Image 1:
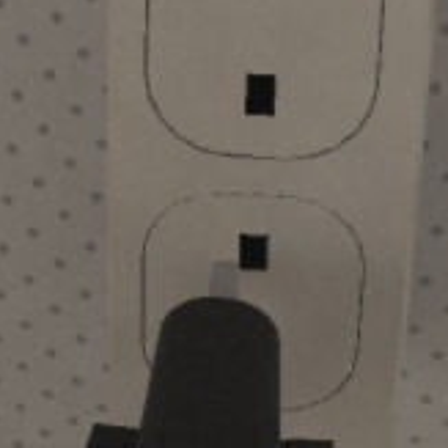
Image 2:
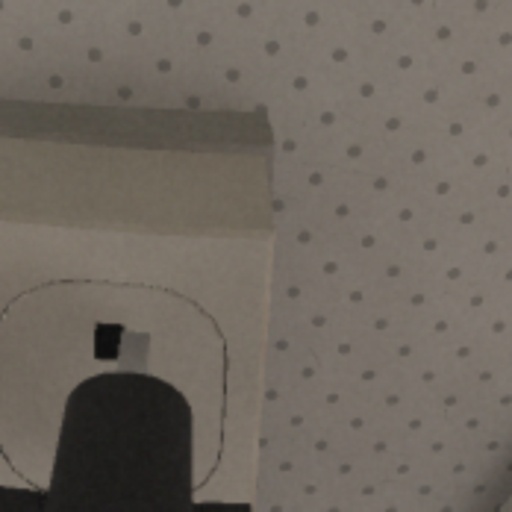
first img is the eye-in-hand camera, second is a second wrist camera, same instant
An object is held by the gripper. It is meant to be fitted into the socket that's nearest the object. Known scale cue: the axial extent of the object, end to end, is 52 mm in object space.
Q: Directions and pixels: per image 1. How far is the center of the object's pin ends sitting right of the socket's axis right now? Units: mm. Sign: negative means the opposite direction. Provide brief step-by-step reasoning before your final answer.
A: Tip at (224, 333), socket at (251, 309)
Gap along the axis ≈ 4.6 mm
Pushed straight in, it lands at (225, 318)
Its miss has a component of 24.6 px left
Scale that way ≈ 6.32 px/mm
Offset = 24.6 / 6.32 = 3.9 mm
So: -3.9
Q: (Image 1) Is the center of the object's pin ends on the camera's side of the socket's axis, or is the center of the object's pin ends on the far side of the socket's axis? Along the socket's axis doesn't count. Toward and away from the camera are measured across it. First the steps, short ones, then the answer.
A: Image 1: tip at (224, 333), socket at (251, 309)
Image 2: tip at (133, 407), socket at (108, 400)
Let g be the gap along the axis, d the offset away from image 1's camera, and s the offset to the right in image 1
s ≈ -3.9 mm
In image 1 it looks 4.3 mm out along the axis: 0.53 g + 0.84 d + 0.02 s = 4.3
In image 2 it looks 0.6 mm out along the axis: 0.57 g - 0.82 d + 0.05 s = 0.6
Solving: g = 4.7 mm, d = 2.3 mm
So: far side
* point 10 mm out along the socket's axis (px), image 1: (249, 342)
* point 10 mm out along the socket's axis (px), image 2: (103, 436)
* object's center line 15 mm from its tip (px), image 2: (128, 465)
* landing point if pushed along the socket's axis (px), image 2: (135, 391)
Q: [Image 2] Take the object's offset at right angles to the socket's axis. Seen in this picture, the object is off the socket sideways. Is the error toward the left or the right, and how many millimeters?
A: Toward the right, 3.8 mm
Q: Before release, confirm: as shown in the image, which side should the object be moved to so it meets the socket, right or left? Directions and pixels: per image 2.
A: Left
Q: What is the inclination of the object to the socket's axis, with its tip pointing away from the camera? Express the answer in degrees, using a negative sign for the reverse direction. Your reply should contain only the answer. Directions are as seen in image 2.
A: 0
